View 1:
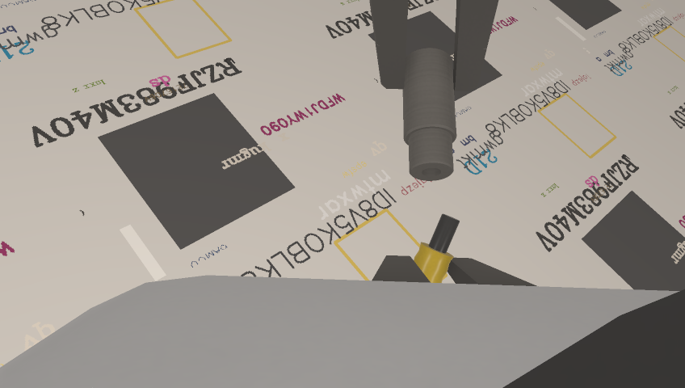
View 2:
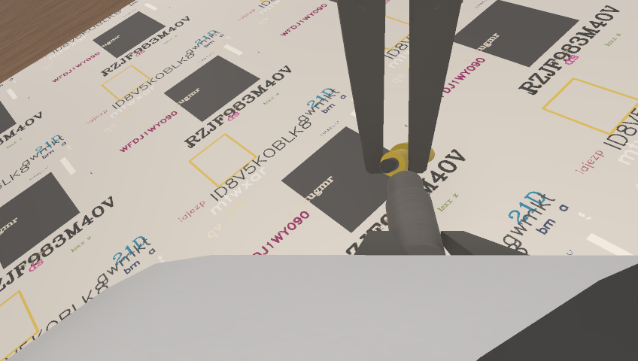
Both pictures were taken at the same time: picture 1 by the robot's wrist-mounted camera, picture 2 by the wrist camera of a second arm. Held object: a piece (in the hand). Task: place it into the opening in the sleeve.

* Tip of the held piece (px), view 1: (451, 217)
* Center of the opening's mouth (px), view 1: (431, 172)
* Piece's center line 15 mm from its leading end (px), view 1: (431, 263)
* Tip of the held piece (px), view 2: (386, 166)
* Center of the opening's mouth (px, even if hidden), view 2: (404, 184)
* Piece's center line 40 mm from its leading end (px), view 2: (407, 158)
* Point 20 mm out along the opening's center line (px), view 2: (398, 155)
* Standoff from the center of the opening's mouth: 13.9 mm
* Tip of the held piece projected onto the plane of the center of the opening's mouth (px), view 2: (389, 187)
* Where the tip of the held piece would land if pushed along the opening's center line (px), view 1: (448, 174)
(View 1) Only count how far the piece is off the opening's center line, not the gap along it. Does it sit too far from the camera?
Yes.
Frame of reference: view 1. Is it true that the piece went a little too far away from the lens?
Yes
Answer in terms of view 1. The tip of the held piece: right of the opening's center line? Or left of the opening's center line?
Right
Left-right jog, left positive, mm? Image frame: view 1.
5.2 mm
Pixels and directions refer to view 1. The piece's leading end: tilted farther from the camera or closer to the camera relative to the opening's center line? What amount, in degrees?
Closer, 25 deg
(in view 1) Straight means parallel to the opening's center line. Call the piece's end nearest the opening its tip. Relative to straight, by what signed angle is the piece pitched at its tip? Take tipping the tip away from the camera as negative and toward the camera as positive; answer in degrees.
+25°
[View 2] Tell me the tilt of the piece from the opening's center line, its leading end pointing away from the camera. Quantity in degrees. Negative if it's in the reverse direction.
-32
